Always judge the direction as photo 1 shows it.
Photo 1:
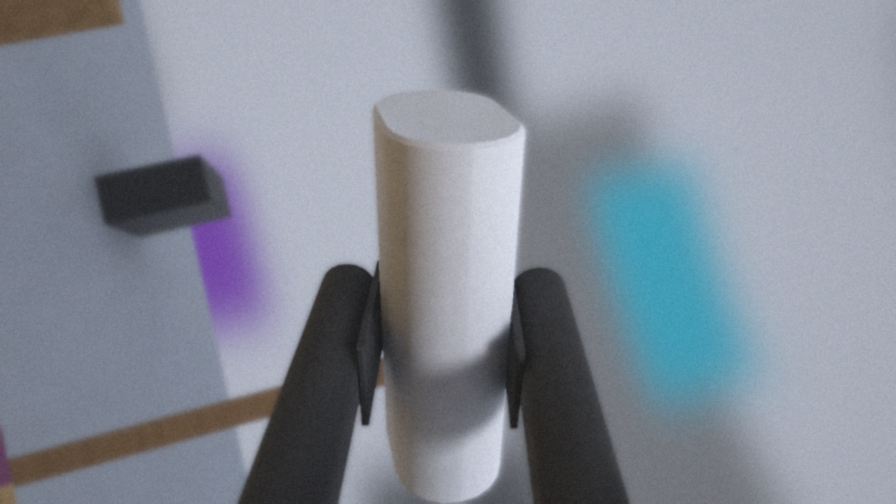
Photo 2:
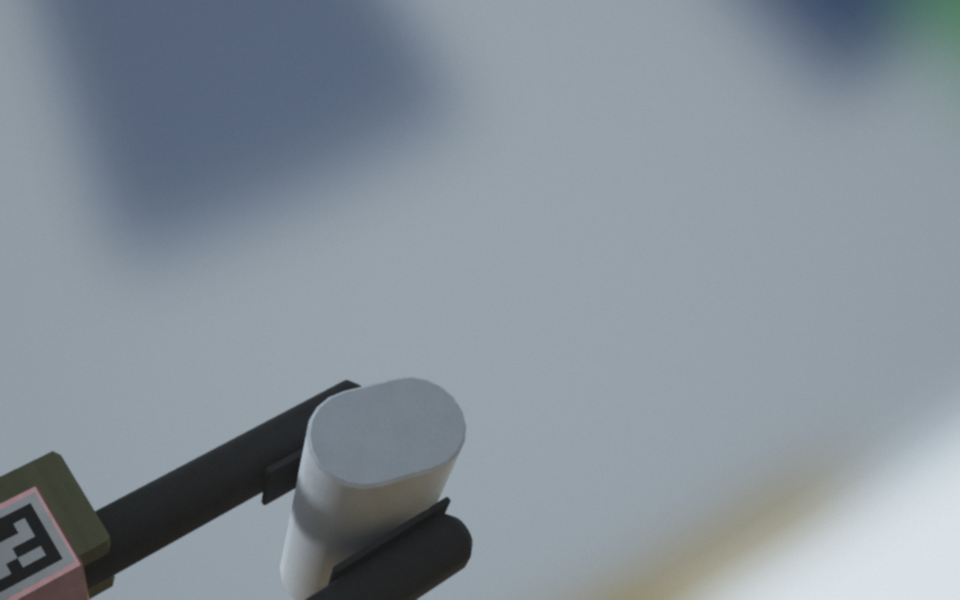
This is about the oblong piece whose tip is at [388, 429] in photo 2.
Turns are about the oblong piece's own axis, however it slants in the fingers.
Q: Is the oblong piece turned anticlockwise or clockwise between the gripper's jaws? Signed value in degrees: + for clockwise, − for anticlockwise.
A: -15
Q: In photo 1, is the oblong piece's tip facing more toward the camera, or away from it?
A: Away
